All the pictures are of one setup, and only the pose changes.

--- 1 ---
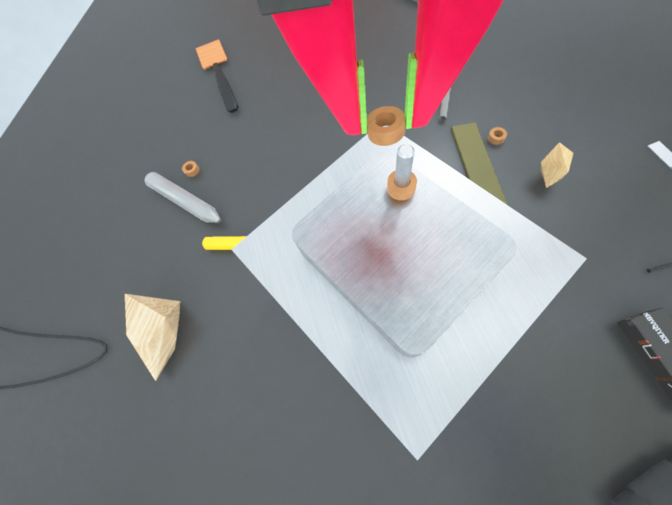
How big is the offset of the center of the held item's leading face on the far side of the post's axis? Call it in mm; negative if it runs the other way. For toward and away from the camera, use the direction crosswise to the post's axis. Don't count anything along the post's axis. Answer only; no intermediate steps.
-2.3
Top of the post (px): [406, 149]

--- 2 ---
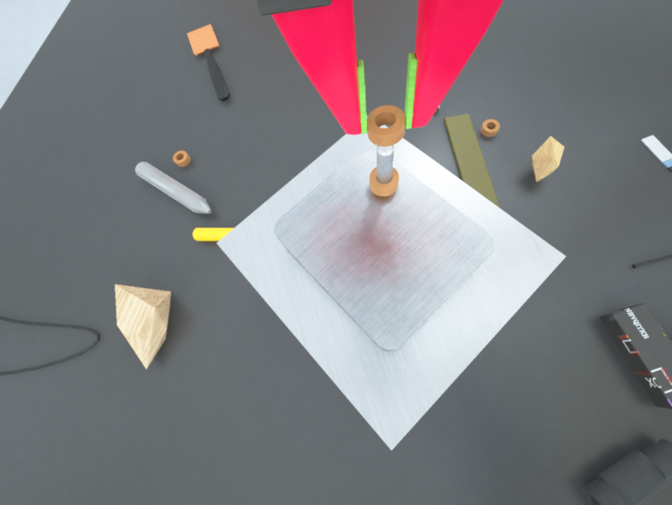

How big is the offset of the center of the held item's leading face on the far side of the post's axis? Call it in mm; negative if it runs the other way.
-1.4
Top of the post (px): [385, 146]
